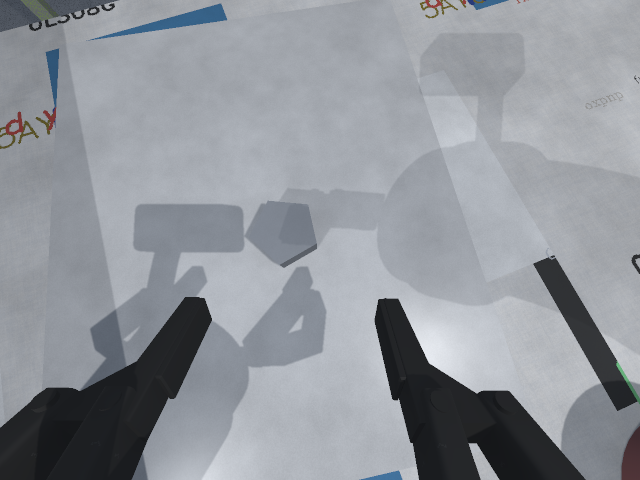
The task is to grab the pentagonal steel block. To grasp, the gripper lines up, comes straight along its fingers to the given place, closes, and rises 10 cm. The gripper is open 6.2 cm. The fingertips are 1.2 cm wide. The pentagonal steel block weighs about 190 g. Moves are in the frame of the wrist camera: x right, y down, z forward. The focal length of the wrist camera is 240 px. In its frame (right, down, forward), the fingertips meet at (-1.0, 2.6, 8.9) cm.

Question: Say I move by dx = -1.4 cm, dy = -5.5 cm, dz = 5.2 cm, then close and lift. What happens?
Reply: The fingers miss it, and close on air.

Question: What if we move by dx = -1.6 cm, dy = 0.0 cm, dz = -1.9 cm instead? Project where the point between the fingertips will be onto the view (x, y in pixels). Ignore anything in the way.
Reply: (231, 327)

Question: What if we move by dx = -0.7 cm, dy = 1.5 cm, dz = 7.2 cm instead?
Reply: (294, 300)
